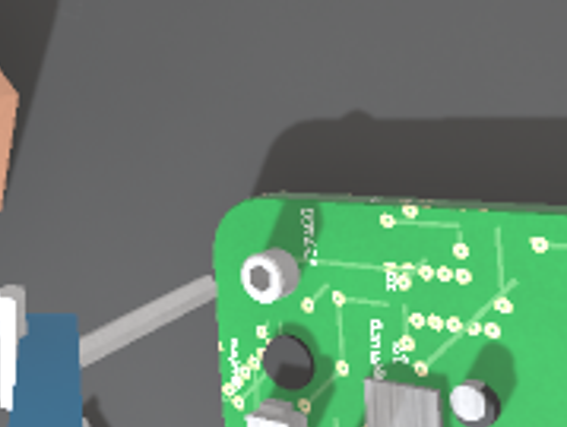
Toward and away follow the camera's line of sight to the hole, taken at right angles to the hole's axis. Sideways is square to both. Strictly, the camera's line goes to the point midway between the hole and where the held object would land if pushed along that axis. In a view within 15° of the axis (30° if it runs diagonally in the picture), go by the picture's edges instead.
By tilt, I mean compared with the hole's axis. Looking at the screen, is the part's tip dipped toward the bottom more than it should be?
No
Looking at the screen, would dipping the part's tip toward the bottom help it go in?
Yes
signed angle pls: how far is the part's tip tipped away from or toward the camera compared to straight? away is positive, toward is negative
-10°
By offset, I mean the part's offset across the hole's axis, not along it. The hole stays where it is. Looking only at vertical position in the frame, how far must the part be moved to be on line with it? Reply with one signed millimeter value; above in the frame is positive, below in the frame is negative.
-1.2 mm
